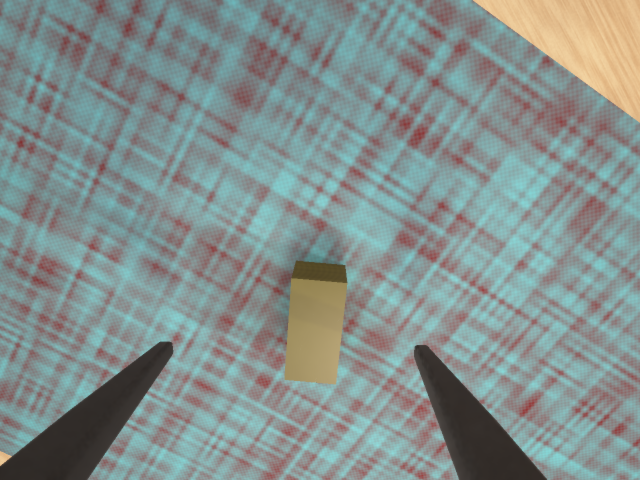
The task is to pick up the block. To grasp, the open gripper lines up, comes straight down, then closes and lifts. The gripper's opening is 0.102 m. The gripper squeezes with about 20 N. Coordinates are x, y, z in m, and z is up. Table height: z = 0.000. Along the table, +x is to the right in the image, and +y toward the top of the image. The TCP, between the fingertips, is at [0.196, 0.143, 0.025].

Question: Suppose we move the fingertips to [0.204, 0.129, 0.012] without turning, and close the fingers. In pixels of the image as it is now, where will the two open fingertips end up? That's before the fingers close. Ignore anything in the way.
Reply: [203, 357] and [422, 360]

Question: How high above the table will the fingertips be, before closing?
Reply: 0.012 m

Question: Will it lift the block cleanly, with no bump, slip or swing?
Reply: Yes.
